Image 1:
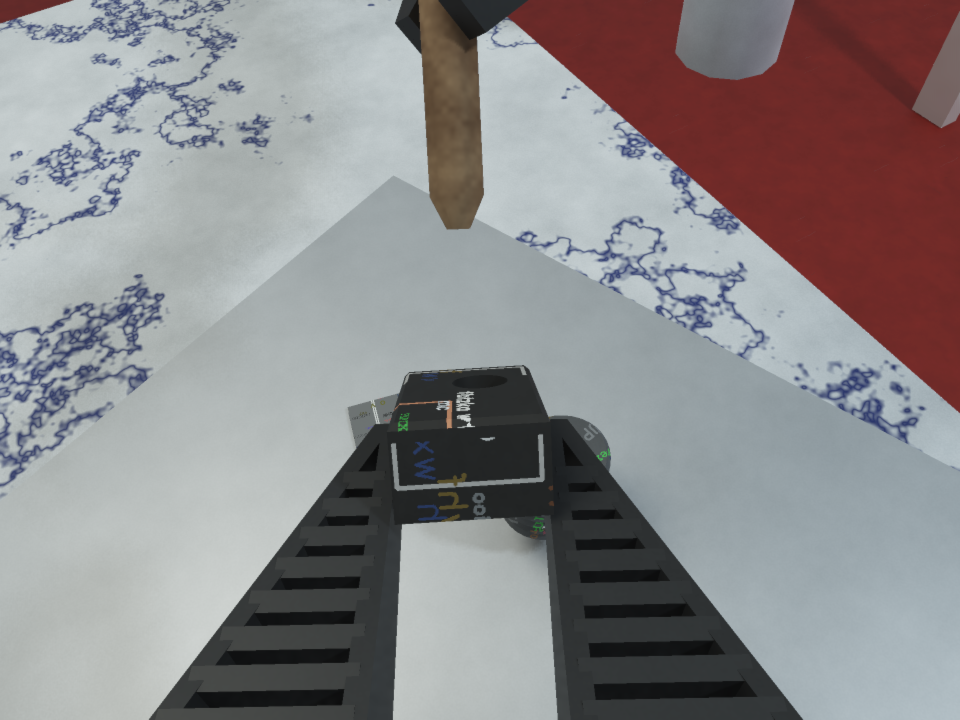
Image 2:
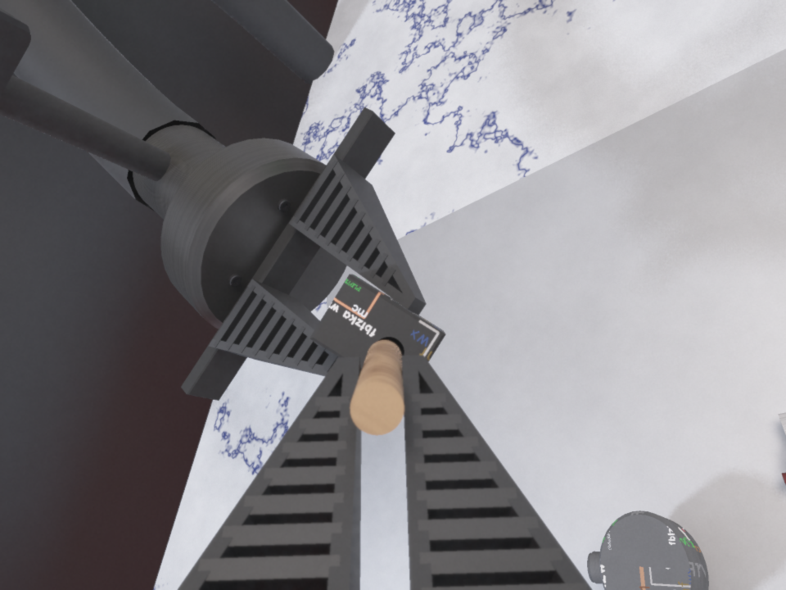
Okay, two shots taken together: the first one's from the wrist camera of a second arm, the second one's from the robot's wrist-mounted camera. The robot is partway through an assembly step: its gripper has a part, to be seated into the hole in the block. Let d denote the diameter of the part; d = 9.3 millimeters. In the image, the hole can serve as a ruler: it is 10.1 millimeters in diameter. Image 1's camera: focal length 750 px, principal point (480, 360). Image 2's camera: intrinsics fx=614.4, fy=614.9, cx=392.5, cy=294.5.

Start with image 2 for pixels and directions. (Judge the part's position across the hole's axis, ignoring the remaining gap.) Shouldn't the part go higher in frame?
No

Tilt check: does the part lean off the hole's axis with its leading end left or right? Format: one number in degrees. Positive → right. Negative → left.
-1.4

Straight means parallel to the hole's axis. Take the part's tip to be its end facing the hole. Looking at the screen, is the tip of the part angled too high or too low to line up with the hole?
Too high

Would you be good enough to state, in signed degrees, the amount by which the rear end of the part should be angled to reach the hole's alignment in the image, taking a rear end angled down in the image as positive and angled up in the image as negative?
-1.7°

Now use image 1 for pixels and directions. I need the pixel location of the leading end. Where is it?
(458, 229)

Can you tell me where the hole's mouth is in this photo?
(479, 381)

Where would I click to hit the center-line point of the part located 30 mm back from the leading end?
(449, 44)

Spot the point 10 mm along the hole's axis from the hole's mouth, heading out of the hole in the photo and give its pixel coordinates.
(476, 327)

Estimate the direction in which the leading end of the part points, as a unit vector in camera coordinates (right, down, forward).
[0.05, 0.98, 0.17]

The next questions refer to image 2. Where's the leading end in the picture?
(384, 354)

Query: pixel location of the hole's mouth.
(388, 352)

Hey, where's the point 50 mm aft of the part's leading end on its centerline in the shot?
(379, 391)

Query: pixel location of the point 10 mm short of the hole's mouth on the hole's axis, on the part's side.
(387, 356)

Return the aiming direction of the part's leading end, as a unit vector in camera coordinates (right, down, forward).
[0.01, -0.05, 1.00]

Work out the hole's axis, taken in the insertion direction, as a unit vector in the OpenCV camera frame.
[0.03, -0.02, 1.00]

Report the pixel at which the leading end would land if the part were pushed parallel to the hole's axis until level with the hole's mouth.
(388, 344)

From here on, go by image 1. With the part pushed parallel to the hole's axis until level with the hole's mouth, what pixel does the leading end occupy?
(467, 384)
